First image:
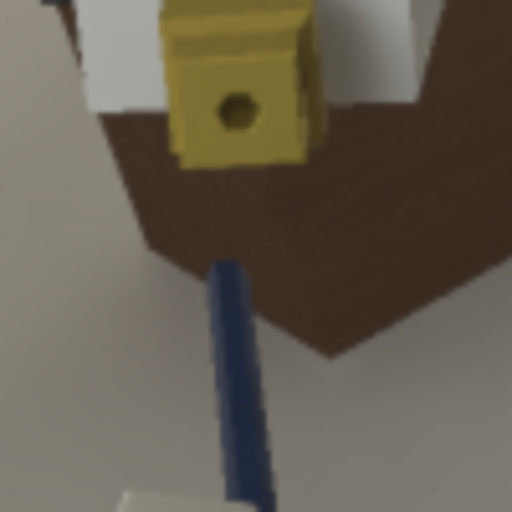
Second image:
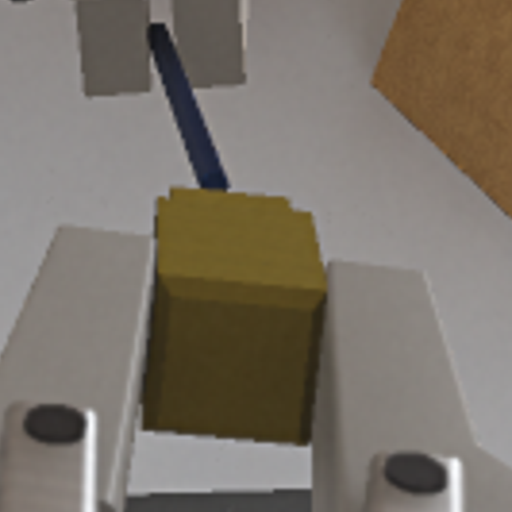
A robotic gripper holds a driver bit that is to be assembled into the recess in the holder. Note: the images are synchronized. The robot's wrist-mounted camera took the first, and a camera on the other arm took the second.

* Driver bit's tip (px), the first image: [227, 275]
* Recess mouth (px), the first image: [238, 113]
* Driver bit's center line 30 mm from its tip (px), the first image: [249, 487]
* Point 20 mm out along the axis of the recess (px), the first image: [228, 212]
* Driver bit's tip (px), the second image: [214, 185]
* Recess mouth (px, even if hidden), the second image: [223, 245]
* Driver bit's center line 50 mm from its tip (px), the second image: [162, 48]
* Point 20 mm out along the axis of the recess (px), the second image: [216, 163]
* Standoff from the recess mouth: 24 mm
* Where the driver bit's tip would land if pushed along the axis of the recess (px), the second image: [223, 284]
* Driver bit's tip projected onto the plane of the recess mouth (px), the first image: [239, 152]

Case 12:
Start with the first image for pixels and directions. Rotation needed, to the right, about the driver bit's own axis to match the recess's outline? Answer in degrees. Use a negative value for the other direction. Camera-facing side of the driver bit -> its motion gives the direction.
-1.3

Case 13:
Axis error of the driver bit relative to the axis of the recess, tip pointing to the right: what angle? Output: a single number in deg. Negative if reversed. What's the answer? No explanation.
-6.2

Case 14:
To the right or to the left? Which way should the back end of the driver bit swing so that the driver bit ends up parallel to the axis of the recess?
Left

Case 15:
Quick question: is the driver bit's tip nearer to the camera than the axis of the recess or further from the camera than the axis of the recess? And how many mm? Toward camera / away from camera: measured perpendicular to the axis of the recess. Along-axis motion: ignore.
Further, 4 mm

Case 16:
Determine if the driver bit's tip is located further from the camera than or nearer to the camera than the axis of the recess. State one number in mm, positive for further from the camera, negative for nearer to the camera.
4

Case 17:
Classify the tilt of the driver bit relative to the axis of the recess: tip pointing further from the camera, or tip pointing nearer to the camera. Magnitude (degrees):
Nearer, 1.6°

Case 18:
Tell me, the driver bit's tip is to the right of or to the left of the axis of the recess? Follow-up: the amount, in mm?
0 mm

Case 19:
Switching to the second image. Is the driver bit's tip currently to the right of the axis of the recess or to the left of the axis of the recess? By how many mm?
0 mm

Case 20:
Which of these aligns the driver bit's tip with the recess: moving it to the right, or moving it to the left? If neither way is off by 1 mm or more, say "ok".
ok
